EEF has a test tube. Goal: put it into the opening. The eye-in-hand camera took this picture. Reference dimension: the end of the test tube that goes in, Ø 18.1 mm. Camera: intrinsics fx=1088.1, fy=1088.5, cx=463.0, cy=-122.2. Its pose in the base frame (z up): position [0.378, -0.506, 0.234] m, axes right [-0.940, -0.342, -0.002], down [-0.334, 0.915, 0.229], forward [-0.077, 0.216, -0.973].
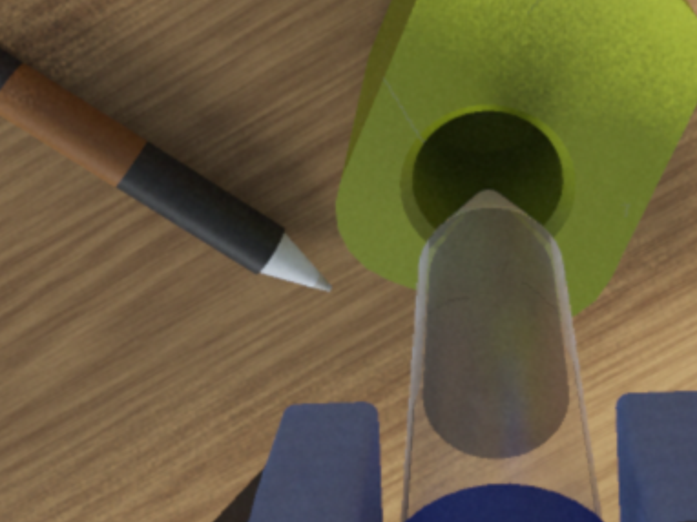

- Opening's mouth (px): [487, 186]
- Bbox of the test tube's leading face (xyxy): [472, 190, 504, 219]
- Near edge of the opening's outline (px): [485, 115]
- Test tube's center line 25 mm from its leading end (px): [492, 316]
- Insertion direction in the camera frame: [0.00, -0.23, 0.97]
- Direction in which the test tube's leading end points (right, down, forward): [0.00, -0.23, 0.97]
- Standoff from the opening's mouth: 2.4 mm
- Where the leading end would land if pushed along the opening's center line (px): [488, 196]

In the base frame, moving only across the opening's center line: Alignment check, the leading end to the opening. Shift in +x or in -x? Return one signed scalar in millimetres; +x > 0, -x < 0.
0.5

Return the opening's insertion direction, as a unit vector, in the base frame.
[0.00, 0.00, -1.00]

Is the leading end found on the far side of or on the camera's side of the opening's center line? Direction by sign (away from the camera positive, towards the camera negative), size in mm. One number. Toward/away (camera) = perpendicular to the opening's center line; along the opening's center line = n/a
1.5

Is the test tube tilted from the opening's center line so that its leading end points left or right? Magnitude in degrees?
0 degrees

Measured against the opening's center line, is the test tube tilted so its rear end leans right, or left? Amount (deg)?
0 degrees

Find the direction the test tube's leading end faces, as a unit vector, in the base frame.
[0.00, 0.00, -1.00]
